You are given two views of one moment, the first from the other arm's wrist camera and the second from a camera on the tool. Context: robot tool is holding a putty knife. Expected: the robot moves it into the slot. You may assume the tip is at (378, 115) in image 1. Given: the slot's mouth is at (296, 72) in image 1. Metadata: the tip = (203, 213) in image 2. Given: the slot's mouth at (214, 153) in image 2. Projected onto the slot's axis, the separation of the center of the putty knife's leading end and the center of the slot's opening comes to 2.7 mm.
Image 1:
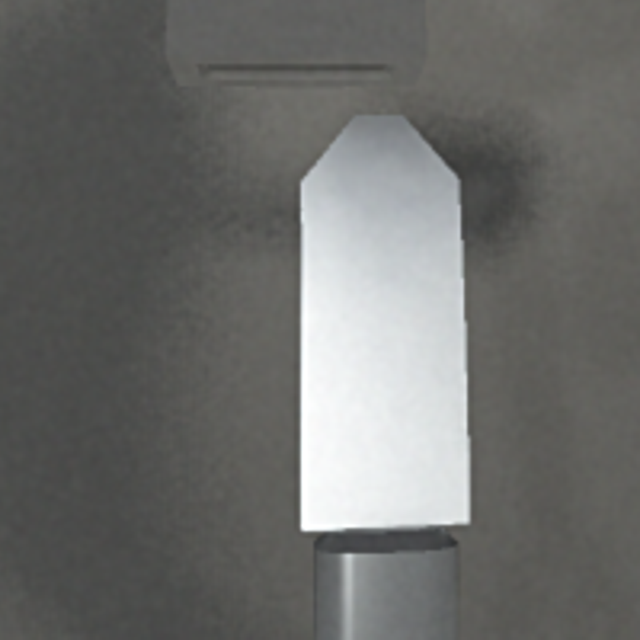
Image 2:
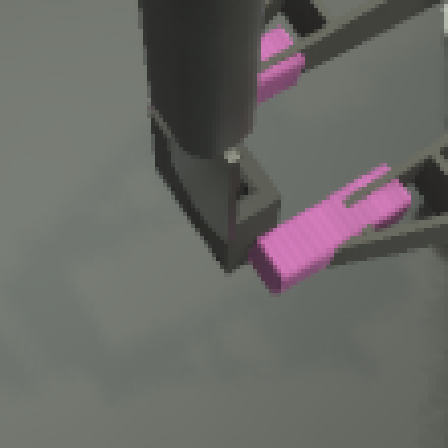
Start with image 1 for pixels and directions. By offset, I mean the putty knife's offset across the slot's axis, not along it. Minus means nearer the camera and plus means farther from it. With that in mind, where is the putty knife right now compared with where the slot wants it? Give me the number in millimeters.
+8.8 mm
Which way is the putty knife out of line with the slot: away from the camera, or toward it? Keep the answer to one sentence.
It is out of line away from the camera.
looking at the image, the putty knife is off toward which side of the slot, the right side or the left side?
the right side
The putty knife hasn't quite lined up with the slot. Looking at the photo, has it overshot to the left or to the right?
It has overshot to the right.
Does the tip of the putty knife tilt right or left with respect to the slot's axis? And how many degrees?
0°
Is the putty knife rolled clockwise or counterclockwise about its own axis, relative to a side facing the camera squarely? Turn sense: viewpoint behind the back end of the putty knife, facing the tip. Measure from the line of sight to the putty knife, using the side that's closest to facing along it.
clockwise
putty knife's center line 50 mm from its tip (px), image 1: (385, 547)
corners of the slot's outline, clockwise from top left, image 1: (206, 67), (387, 67), (384, 76), (208, 76)
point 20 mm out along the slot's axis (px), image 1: (296, 255)
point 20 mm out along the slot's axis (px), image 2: (214, 111)
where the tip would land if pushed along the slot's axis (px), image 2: (203, 218)
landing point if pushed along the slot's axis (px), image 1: (377, 93)
